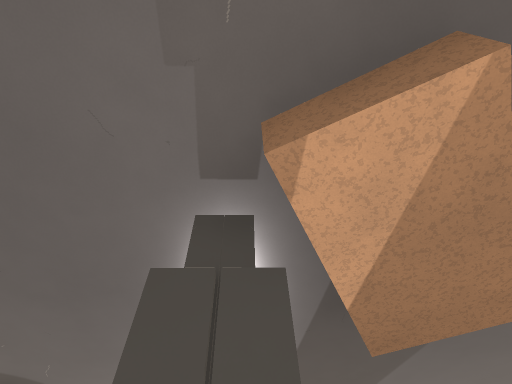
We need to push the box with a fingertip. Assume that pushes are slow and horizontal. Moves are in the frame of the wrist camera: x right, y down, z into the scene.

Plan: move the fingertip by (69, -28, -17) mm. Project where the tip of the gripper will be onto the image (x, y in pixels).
(382, 164)

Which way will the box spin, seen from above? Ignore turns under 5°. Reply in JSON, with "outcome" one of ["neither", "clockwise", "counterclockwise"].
{"outcome": "clockwise"}

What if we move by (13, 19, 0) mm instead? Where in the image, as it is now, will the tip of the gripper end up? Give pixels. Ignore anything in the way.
(251, 263)

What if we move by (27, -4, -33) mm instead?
(289, 223)
